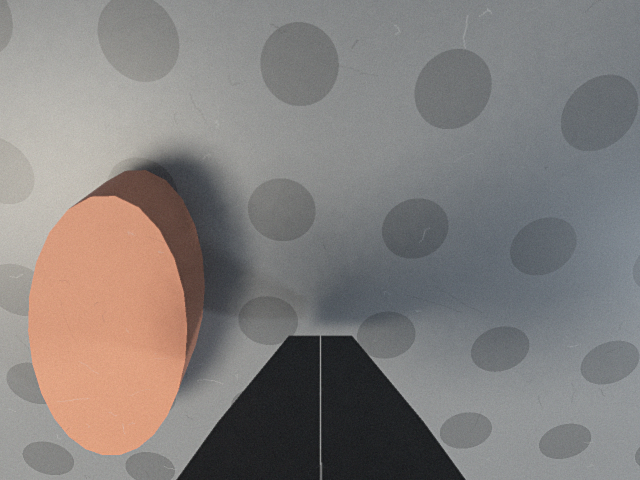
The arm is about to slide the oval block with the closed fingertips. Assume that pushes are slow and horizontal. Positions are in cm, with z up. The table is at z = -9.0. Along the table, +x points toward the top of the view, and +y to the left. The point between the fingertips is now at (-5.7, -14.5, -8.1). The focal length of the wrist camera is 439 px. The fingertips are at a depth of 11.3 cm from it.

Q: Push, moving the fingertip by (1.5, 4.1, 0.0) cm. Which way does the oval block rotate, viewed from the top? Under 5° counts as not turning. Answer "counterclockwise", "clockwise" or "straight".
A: counterclockwise

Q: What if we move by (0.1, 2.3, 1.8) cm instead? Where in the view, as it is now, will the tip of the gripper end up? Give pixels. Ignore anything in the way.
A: (213, 396)
